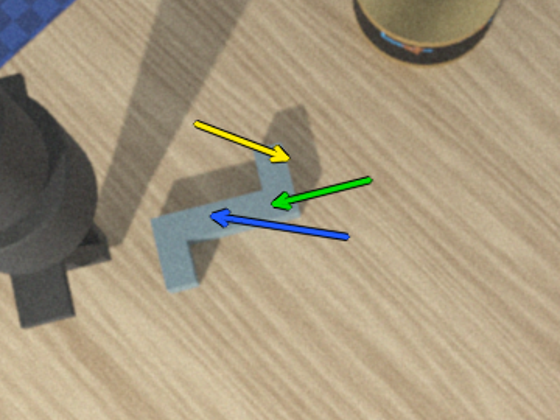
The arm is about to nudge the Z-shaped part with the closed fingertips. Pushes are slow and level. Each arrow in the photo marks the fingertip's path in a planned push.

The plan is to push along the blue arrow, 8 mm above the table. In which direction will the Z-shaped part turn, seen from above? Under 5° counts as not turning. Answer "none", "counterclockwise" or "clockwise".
counterclockwise
